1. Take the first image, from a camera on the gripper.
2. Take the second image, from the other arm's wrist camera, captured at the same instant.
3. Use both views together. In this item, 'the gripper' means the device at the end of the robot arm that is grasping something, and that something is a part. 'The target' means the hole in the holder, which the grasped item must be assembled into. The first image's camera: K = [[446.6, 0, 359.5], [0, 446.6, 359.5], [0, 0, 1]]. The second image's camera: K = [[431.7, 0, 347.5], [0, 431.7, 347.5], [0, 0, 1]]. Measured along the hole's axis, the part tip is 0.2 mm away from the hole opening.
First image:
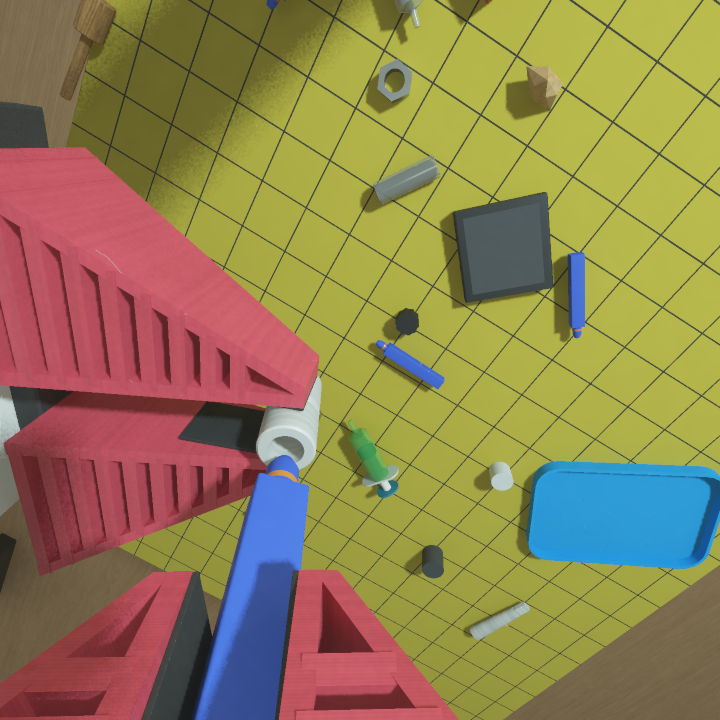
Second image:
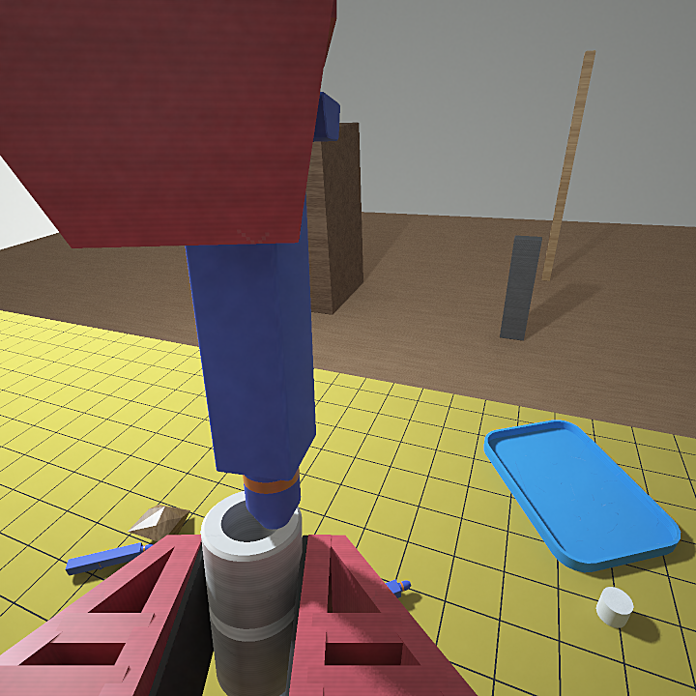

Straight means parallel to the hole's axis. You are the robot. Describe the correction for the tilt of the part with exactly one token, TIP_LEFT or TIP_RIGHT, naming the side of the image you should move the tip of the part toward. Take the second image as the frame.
TIP_LEFT

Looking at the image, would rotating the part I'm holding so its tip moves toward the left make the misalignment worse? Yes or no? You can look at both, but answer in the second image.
No

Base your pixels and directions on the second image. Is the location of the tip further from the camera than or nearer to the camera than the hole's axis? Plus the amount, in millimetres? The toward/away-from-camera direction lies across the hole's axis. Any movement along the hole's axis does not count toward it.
0.6 mm nearer

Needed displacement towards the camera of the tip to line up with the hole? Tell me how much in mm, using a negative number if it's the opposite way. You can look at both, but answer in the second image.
-0.6

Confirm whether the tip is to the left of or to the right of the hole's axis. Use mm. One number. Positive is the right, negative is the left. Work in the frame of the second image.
2.5

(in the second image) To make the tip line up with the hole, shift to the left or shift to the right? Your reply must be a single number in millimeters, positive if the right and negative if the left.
-2.5
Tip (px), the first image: (284, 462)
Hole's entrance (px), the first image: (285, 450)
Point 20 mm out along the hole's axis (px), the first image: (269, 542)
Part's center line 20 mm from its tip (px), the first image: (267, 551)
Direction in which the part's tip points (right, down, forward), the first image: [-0.03, -0.44, 0.90]
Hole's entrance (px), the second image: (252, 518)
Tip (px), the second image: (275, 518)
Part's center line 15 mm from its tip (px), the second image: (264, 396)
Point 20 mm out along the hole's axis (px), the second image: (242, 350)
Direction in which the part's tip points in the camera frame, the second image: [0.01, 0.94, 0.35]
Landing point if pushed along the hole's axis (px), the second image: (275, 519)
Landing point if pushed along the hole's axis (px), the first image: (284, 461)

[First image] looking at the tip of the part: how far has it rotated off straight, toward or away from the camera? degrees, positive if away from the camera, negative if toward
+2.3°
